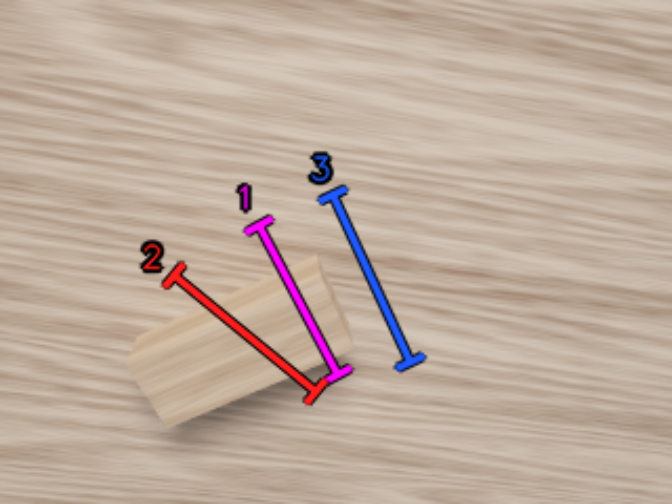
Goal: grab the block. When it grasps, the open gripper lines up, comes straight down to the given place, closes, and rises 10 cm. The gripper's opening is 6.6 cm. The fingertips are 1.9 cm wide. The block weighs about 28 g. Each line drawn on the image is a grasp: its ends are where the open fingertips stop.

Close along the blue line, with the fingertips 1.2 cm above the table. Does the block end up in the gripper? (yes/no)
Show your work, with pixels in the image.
Open fingertips: [332, 194] and [410, 362]
Way in: clear.
Between the pads: nothing. They close 0.4 cm to the side of it.
Answer: no
